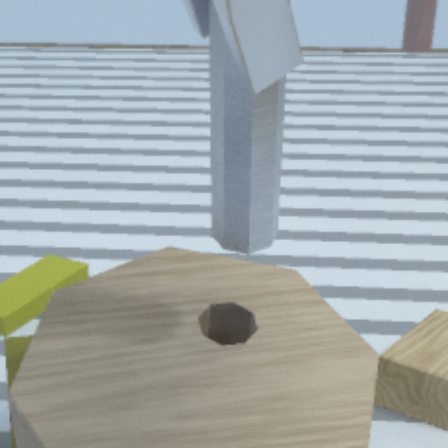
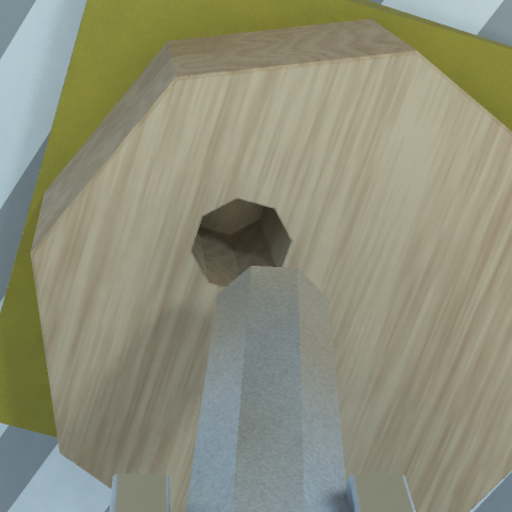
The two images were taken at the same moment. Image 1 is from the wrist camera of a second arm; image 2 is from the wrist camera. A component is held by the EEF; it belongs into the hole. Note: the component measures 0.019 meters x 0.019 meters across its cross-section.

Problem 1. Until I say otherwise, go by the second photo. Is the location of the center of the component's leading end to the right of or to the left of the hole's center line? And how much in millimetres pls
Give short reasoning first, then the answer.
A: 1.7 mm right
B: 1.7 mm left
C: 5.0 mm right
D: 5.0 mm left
Tip at [272, 316], hole at [241, 246]
Gap along the axis ≈ 39.7 mm
Pushed straight in, it lands at [248, 240]
Its miss has a component of 8.4 px to the right
Scale that way ≈ 4.87 px/mm
Offset = 8.4 / 4.87 = 1.7 mm
Answer: A
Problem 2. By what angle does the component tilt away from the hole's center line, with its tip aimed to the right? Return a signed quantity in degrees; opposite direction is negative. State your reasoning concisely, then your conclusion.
Tip at [272, 316]
50 mm back along its center line: [267, 472]
If it were straight, that would be at [319, 468]
The difference has a component of 51.2 px to the left
At about 7.67 px/mm, that's 51.2 / 7.67 = 6.7 mm
Its back end leans asin(6.7 / 50) = 8° that way, so its tip points to the right
Answer: 8
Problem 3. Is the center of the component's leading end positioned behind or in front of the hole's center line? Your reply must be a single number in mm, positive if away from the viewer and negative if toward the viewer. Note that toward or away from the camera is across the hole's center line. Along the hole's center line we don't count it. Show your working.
The second photo: tip at [272, 316], hole at [241, 246]
The first photo: tip at [244, 235], hole at [227, 323]
Let g be the gap along the axis, d the offset away from the second photo's camera, and s the offset to the right in the second photo
s ≈ 1.7 mm
In the second photo it looks 13.0 mm out along the axis: 0.35 g + 0.94 d - 0.01 s = 13.0
In the first photo it looks 27.1 mm out along the axis: 0.69 g - 0.56 d - 0.46 s = 27.1
Solving: g = 39.7 mm, d = -0.9 mm
Answer: -0.9
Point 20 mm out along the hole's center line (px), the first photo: [232, 280]
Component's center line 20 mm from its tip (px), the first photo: [245, 178]
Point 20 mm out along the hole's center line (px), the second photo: [251, 282]
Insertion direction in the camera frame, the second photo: [0.00, -0.31, 0.95]
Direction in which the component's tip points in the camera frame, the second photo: [0.13, -0.33, 0.94]
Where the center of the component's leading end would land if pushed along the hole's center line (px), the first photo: [233, 324]
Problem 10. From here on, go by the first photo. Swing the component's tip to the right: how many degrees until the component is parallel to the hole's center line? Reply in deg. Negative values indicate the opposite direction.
-5
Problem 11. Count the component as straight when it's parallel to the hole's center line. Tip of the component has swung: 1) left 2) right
2
